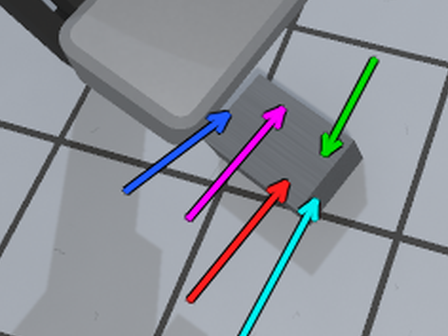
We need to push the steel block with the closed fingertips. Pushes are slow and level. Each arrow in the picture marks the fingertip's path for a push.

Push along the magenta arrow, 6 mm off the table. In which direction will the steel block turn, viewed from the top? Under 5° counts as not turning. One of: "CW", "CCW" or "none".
CW
